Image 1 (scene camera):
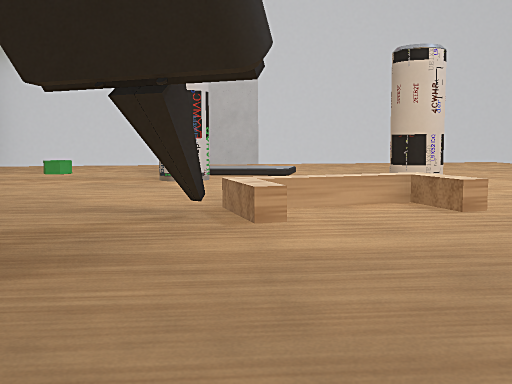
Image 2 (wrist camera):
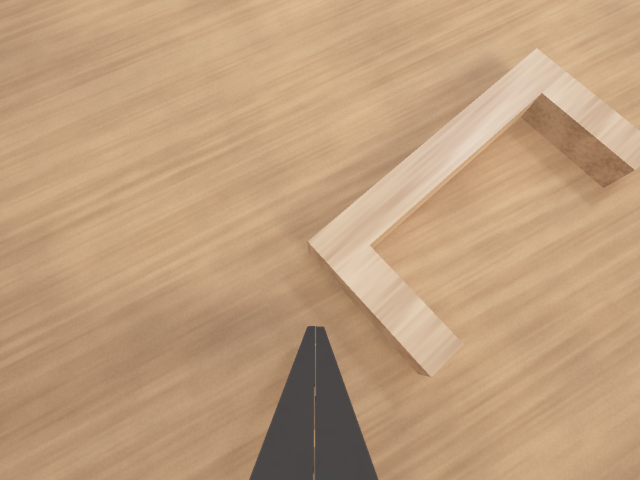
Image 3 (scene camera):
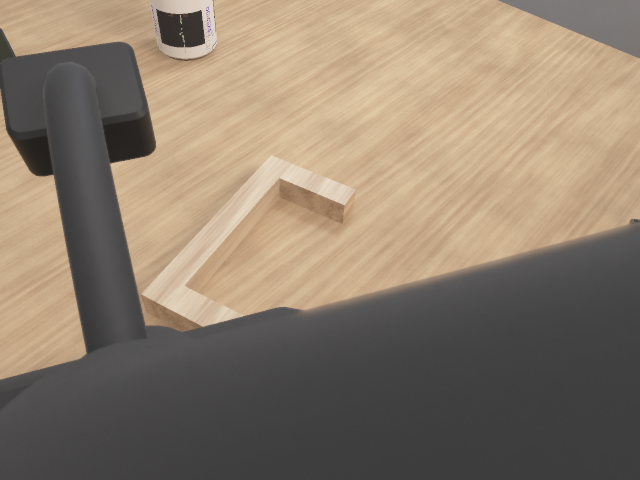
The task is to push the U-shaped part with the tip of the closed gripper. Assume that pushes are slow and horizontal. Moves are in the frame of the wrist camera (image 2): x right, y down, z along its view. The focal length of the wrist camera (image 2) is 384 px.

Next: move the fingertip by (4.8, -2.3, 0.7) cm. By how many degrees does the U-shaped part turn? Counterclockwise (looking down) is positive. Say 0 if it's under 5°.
9

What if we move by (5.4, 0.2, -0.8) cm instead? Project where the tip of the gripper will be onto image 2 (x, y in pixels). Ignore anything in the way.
(461, 343)

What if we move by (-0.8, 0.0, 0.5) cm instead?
(297, 328)
